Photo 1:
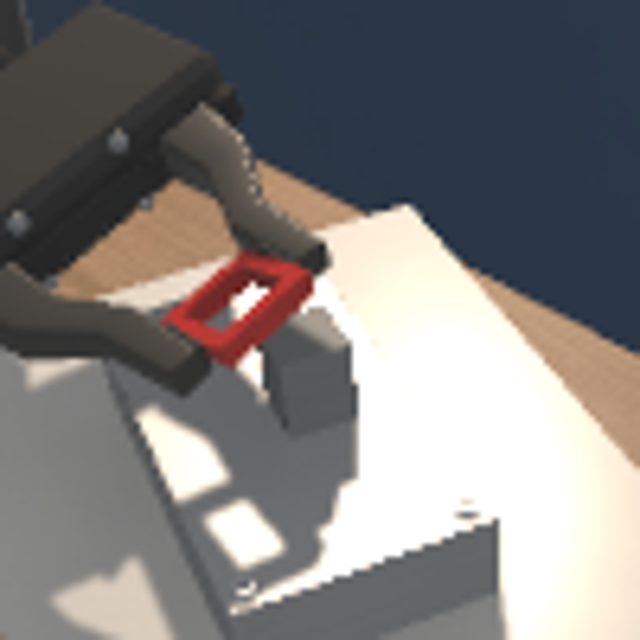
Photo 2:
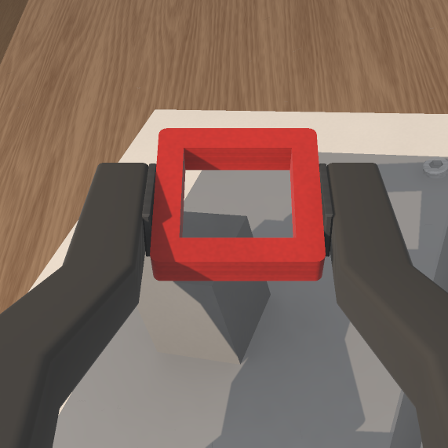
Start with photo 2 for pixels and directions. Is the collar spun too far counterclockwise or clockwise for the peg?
Counterclockwise

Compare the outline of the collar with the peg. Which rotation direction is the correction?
Clockwise

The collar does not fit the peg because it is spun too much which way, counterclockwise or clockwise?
counterclockwise

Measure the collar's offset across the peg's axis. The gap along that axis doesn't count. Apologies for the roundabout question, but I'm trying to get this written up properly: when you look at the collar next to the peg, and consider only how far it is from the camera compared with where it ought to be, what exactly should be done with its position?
Move it farther from the camera

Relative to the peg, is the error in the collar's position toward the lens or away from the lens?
Toward the lens

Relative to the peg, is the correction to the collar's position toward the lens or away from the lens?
Away from the lens

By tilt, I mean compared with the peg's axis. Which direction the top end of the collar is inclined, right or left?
It is inclined to the right.

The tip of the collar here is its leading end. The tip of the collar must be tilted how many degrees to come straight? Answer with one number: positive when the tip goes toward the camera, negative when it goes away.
+16.9°

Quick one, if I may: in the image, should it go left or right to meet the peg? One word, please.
left

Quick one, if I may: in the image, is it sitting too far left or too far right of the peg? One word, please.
right

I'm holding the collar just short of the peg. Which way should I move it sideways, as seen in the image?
Left.
